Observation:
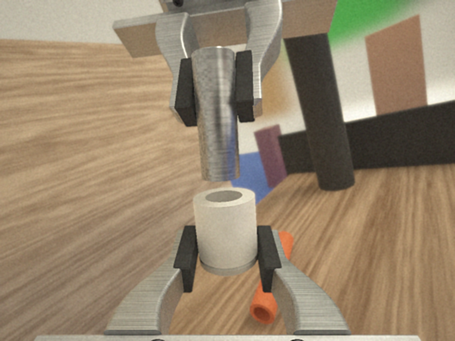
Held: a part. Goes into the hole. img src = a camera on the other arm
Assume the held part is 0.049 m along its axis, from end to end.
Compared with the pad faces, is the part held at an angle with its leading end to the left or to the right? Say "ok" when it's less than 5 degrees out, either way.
ok
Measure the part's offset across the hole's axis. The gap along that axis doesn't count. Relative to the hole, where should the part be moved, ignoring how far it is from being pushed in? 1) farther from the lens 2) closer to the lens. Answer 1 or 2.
1
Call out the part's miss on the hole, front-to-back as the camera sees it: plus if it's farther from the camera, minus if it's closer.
-3 mm
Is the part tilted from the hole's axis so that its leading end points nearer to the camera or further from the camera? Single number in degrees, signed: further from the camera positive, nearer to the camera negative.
+1
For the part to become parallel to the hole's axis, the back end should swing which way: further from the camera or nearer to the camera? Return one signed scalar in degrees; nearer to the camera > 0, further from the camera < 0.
-1
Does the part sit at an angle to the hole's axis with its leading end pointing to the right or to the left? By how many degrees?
left, 1 degree
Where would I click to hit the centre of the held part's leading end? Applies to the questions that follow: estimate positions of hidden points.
(220,176)
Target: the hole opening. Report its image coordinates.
(223,195)
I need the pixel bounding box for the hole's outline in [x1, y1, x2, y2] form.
[205, 190, 242, 202]
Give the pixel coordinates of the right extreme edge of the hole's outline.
(242,194)
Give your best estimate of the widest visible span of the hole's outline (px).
38 px
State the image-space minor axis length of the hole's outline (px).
11 px
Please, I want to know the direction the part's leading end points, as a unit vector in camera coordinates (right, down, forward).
[0.06, 0.98, 0.21]
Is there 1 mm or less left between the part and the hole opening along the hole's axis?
no
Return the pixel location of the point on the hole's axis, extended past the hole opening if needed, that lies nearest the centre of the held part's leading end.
(222,175)
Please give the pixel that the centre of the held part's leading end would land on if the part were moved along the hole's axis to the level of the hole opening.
(222,197)
